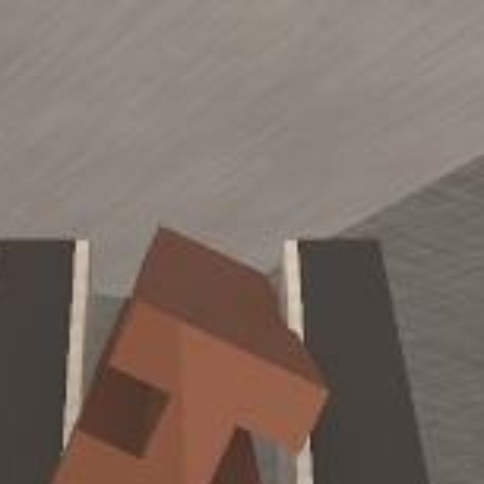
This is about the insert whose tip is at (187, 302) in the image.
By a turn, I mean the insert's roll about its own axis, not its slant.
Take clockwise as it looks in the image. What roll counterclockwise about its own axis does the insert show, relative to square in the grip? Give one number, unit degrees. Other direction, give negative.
-25
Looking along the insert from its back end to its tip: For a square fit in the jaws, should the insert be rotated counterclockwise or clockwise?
counterclockwise
